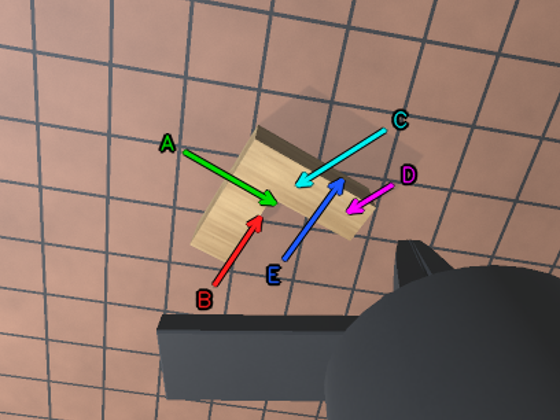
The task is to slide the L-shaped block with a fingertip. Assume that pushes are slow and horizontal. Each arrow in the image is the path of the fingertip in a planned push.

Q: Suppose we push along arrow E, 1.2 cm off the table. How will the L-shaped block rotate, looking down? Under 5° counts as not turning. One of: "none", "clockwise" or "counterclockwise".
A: counterclockwise
